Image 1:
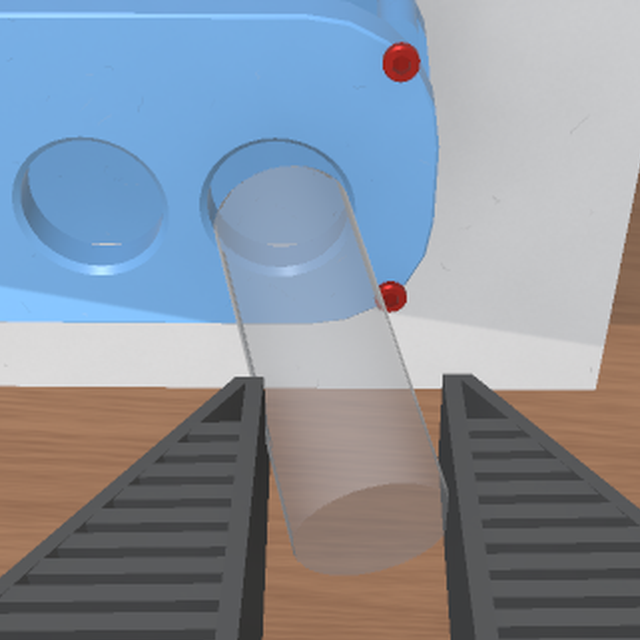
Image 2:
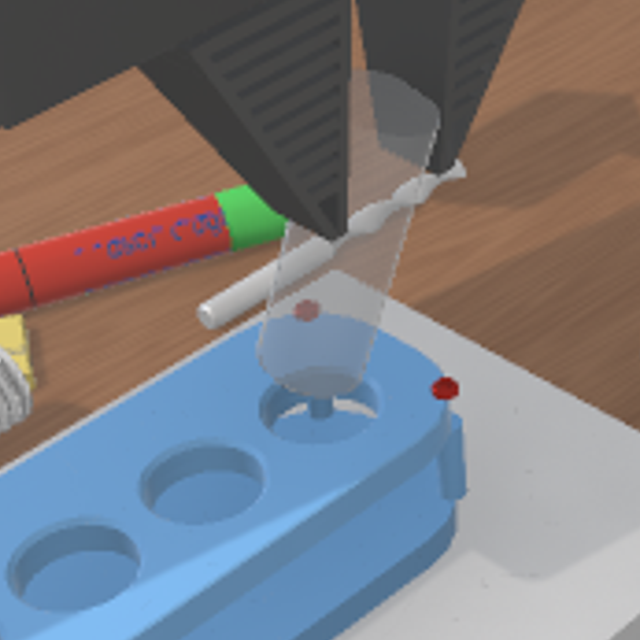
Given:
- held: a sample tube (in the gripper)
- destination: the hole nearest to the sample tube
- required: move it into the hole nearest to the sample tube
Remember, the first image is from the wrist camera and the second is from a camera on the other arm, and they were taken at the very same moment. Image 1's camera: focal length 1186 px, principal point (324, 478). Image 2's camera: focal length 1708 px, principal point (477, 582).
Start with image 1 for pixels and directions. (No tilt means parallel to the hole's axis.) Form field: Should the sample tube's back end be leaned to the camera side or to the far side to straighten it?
The back end should be leaned 12° to the camera side.
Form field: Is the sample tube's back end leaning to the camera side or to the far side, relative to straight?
The back end leans 12° to the far side.
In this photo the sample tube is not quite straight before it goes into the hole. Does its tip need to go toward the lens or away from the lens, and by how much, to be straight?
Away from the lens, 12°
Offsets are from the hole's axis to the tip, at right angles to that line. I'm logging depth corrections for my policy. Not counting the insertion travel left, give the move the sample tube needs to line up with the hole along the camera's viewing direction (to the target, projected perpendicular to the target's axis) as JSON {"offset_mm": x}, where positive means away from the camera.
{"offset_mm": 2.9}
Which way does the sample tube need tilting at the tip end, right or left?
Right
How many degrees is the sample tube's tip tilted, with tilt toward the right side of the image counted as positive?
-15°
